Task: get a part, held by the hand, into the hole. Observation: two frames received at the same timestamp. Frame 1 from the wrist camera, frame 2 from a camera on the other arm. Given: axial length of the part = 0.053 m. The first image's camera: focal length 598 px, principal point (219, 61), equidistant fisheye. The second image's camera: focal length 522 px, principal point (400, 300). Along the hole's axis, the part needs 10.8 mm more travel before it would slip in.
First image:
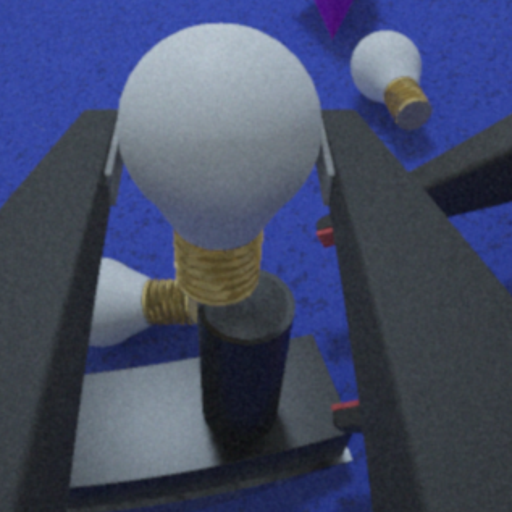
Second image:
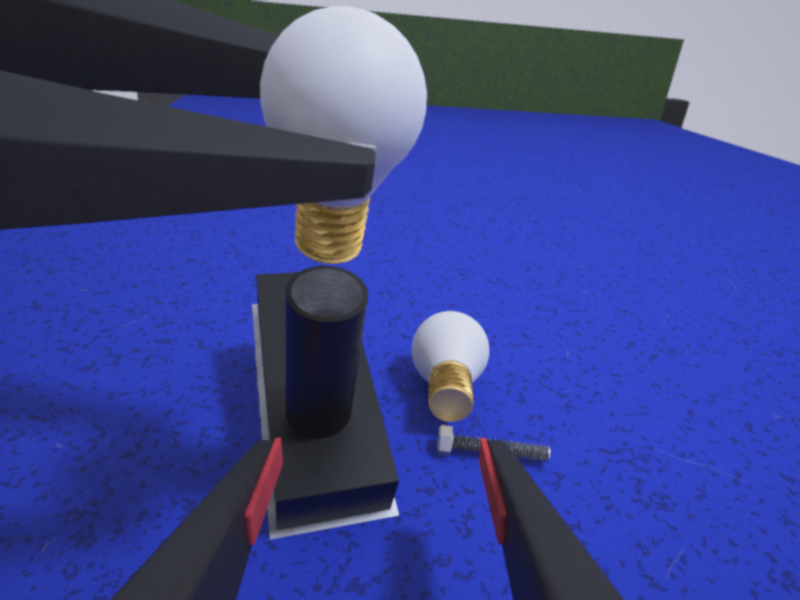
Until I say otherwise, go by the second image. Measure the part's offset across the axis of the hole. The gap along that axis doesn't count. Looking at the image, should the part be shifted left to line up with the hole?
No
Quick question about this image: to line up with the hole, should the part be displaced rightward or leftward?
It should be displaced rightward.
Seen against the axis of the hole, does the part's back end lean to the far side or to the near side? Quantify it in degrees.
1 degree to the near side
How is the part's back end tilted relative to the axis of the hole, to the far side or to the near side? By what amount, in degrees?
1 degree to the near side
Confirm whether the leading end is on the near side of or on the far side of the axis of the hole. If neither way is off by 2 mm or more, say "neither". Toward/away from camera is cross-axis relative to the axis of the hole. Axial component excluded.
far side
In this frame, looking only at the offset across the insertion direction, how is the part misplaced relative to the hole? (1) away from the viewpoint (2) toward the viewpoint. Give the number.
1
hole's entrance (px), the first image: (246, 304)
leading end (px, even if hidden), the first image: (217, 276)
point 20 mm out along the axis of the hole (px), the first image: (249, 243)
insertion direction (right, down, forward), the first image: [0.00, 0.86, 0.51]
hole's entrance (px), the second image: (327, 292)
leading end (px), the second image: (328, 243)
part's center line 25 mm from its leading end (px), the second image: (338, 153)
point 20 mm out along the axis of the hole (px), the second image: (332, 228)
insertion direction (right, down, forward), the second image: [-0.15, 0.72, 0.68]
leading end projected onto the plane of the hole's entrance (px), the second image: (325, 276)
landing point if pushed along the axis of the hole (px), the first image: (217, 307)
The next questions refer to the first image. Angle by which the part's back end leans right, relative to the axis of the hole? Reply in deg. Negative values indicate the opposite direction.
+1
